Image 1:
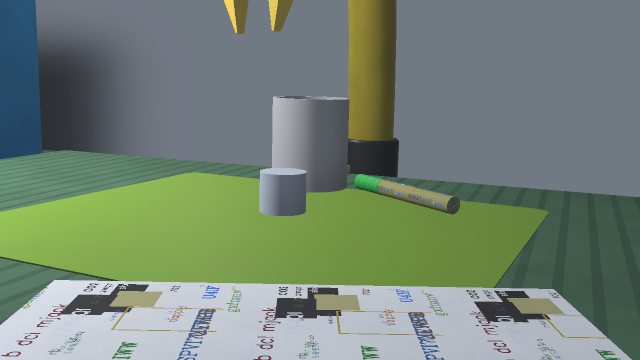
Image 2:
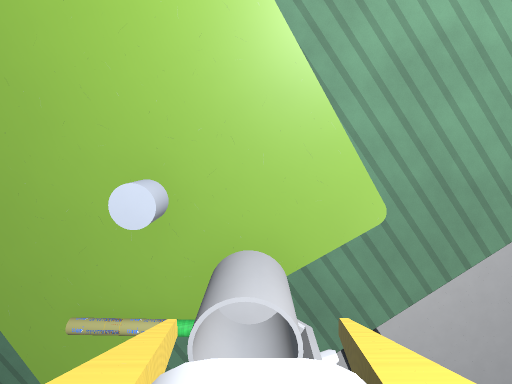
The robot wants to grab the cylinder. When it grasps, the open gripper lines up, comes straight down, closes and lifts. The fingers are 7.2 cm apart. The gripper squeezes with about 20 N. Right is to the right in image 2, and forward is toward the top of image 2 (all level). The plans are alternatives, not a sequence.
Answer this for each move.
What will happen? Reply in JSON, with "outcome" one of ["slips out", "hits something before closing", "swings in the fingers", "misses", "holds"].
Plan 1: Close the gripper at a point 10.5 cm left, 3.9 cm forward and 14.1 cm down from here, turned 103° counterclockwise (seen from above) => {"outcome": "holds"}
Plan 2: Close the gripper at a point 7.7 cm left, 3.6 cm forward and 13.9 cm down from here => {"outcome": "hits something before closing"}
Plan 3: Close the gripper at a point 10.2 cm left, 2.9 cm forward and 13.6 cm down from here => {"outcome": "holds"}
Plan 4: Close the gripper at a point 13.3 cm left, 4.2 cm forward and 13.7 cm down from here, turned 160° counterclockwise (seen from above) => {"outcome": "hits something before closing"}
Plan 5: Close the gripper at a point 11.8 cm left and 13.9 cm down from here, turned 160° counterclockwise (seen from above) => {"outcome": "misses"}
